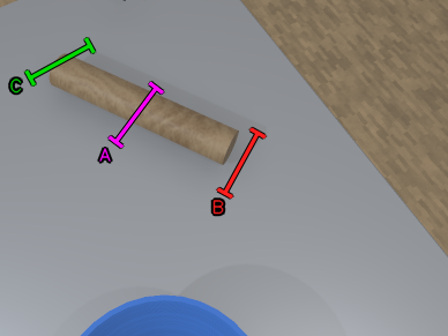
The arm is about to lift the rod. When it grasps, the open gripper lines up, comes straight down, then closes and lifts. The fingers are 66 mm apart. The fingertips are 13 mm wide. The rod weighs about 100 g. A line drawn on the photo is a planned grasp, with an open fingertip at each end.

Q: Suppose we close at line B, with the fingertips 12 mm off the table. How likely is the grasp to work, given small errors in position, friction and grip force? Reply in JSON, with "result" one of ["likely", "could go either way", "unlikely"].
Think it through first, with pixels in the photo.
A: Open fingertips: (224, 193) and (257, 133)
Way in: clear.
Between the pads: nothing. They close 7 mm to the side of it.
Answer: {"result": "unlikely"}
